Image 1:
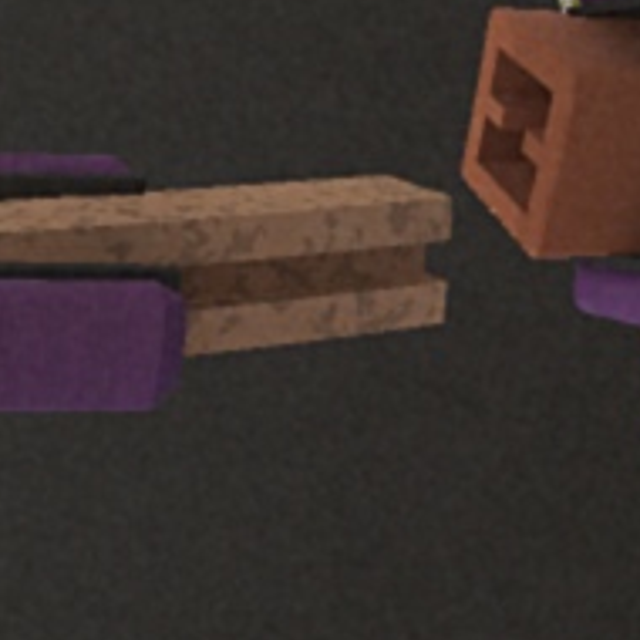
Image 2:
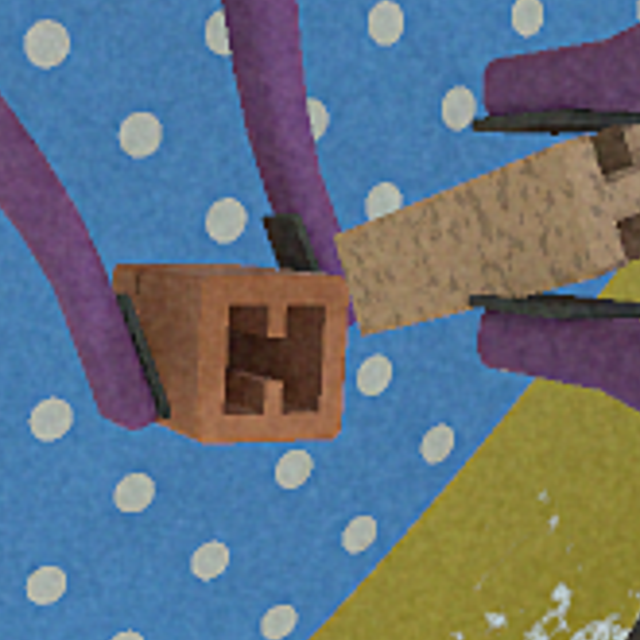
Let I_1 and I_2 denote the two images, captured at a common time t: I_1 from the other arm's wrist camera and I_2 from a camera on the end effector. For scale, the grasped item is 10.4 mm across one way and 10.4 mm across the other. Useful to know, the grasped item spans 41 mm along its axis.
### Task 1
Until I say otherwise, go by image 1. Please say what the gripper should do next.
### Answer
Swing the grasped item's rear end 4° up in the image and 10° away from the camera, pivoting on its leading end. Turn it 15° clockwise, as seen from its rear end. Move the grasped item 10.2 mm up in the image and 6.1 mm away from the camera. Then slide it straight in.

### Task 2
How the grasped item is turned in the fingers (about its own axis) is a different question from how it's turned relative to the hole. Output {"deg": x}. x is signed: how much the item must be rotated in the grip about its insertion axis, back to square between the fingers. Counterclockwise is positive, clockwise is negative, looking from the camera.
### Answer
{"deg": -15}

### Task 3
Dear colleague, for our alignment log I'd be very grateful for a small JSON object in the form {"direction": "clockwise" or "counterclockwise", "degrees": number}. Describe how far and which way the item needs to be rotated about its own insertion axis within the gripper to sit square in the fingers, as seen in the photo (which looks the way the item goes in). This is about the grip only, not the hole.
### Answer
{"direction": "clockwise", "degrees": 15}
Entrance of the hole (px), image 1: (512, 129)
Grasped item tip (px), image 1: (419, 246)
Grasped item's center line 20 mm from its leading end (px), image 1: (210, 267)
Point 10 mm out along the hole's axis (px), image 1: (417, 127)
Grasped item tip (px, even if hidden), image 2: (386, 273)
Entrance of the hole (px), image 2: (275, 359)
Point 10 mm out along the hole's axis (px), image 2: (315, 370)
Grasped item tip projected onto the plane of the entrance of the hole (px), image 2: (332, 267)
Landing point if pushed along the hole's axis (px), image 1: (543, 243)

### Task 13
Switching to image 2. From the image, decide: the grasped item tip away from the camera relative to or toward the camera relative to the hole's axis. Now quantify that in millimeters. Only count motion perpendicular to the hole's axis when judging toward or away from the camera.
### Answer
Away, 5.0 mm

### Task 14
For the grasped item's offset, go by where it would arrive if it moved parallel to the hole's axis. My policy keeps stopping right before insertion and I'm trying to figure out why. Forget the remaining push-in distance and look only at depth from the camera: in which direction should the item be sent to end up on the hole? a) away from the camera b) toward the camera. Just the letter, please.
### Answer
b
